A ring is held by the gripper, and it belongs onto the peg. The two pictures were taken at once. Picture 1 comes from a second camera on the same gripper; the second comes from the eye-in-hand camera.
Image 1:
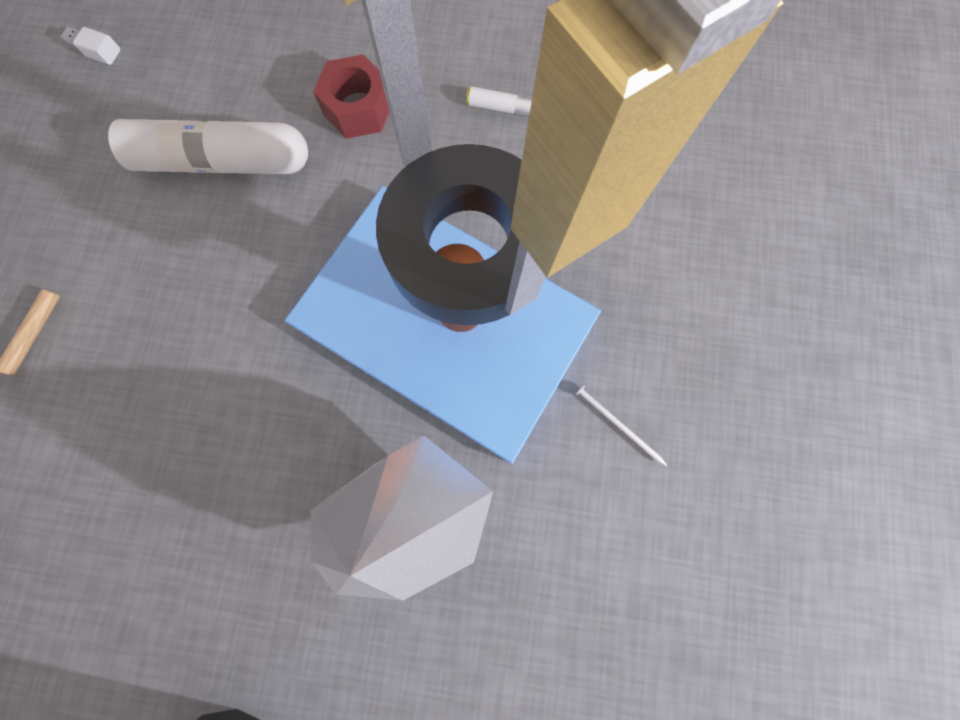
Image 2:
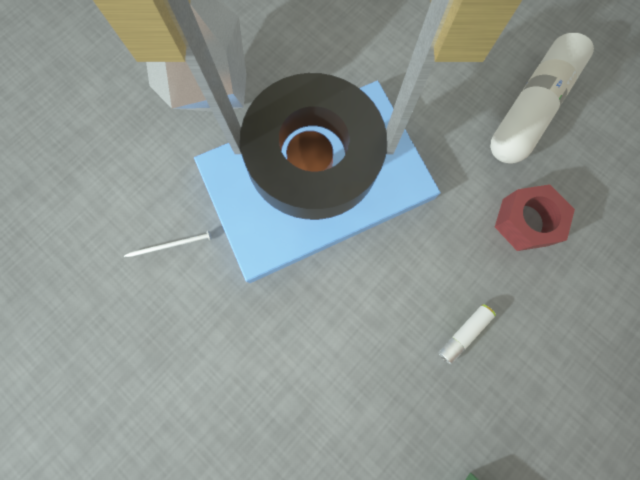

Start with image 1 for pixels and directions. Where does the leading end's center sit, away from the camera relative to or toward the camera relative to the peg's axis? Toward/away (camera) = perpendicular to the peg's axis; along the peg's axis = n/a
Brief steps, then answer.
Image 1: leading end at [468, 246], peg at [456, 271]
Image 2: leading end at [313, 155], peg at [309, 152]
Let g be the gap along the axis, d the offset away from image 1's camera, and s the offset to the right in image 1
s ≈ 5.5 mm
In image 1 it looks 9.3 mm out along the axis: 0.37 g + 0.93 d - 0.04 s = 9.3
In image 2 it looks -1.8 mm out along the axis: 0.43 g - 0.5 d - 0.75 s = -1.8
Solving: g = 11.8 mm, d = 5.5 mm
Answer: away

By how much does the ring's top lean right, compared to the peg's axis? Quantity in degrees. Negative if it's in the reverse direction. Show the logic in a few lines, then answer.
Leading end at [468, 246]
10 mm back along its center line: [467, 233]
If it were straight, that would be at [468, 234]
The difference has a component of 0.5 px left
At about 2.65 px/mm, that's 0.5 / 2.65 = 0.2 mm
Its top leans asin(0.2 / 10) = 1° that way, so its leading end points right
Answer: -1
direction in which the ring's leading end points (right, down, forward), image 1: [0.02, 0.24, 0.97]
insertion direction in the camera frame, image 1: [0.00, 0.21, 0.98]
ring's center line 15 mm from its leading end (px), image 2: [314, 141]
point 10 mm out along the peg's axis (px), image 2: [309, 143]
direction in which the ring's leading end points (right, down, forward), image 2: [-0.04, 0.20, 0.98]
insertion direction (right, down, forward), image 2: [0.00, 0.21, 0.98]
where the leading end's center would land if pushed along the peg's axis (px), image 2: [313, 165]
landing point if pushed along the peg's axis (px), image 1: [469, 258]
